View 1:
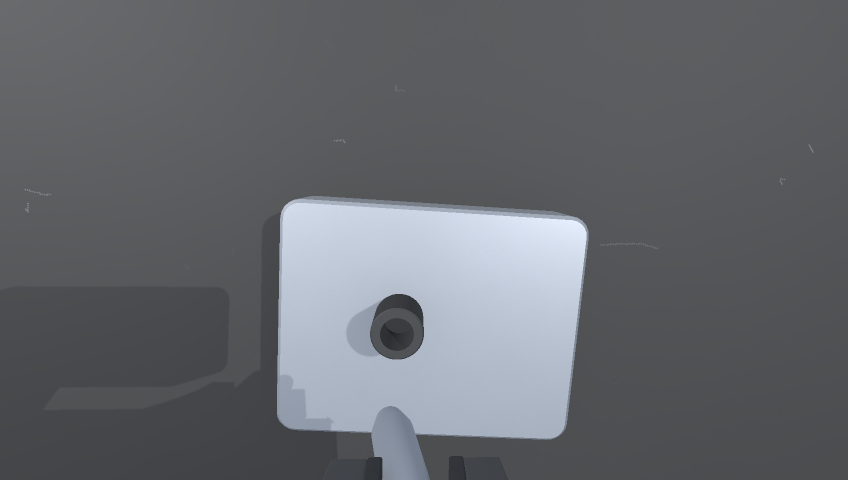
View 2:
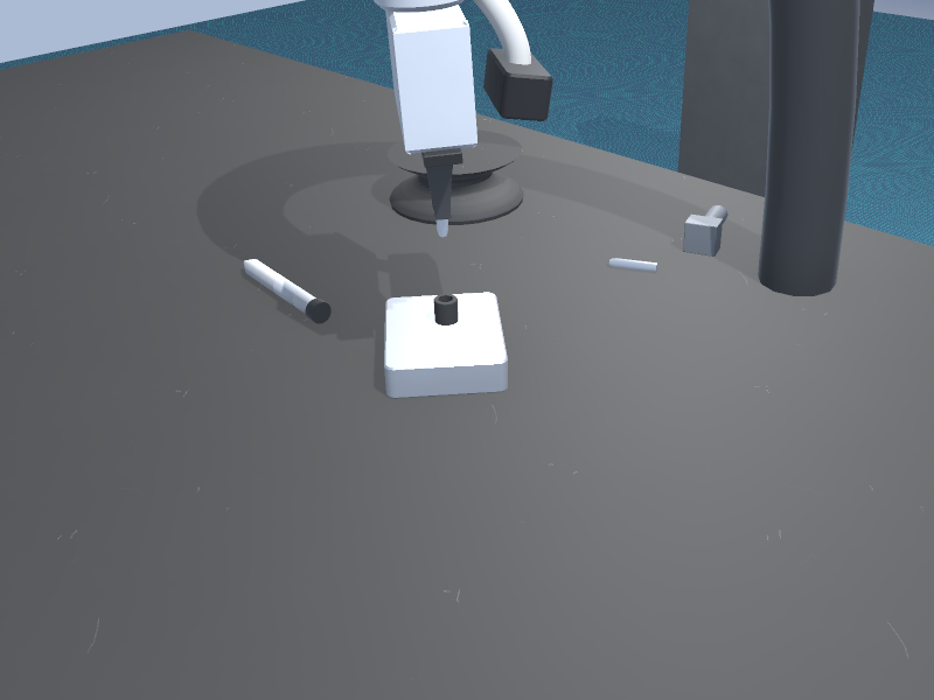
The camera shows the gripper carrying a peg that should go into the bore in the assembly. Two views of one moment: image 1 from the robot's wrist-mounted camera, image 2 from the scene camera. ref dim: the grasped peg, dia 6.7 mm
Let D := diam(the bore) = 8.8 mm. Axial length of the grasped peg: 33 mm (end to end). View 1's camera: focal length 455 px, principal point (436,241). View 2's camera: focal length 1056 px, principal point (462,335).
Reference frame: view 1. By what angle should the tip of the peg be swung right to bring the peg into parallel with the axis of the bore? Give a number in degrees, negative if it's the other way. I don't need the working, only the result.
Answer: +11
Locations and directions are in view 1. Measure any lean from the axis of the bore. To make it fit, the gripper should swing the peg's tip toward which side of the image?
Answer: Right
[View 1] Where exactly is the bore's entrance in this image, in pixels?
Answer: (397,334)
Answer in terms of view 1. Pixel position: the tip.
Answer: (389,418)
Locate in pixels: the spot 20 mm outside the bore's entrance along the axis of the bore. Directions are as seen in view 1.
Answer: (393,367)
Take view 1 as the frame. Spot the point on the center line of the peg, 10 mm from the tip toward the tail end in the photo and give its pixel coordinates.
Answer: (398,455)
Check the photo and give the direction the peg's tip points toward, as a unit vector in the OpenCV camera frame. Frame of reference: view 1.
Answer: [-0.23, -0.17, 0.96]
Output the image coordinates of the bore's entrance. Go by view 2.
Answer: (445,298)
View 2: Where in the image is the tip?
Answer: (443,234)
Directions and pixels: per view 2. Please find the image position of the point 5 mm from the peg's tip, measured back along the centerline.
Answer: (442,227)
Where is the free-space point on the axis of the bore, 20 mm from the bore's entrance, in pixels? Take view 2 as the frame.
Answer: (444,268)
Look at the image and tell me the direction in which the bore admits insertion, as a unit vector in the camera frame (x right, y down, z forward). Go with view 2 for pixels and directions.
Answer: [0.04, 0.87, 0.49]
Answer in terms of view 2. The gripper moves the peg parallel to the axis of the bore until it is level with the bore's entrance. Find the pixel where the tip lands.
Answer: (446,299)
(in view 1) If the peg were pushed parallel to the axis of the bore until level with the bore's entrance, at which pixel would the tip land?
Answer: (398,333)
